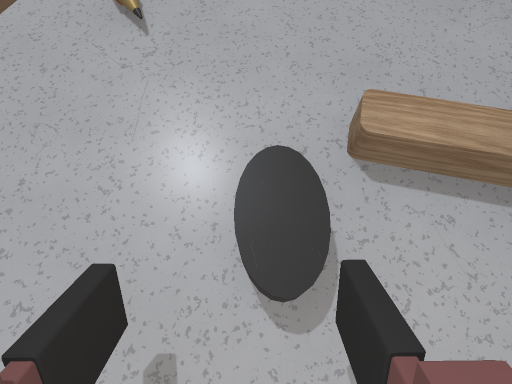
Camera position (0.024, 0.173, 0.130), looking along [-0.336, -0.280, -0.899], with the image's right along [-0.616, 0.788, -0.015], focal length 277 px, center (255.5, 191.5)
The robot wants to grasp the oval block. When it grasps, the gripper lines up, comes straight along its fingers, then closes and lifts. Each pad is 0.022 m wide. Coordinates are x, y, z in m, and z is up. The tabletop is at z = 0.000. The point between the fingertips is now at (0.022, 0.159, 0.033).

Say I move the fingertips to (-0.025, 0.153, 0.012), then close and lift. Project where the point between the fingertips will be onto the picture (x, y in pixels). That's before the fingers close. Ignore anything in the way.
(289, 204)

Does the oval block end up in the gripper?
Yes

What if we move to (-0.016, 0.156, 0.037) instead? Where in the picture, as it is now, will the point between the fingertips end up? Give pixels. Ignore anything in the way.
(289, 199)

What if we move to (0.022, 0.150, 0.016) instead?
(216, 283)
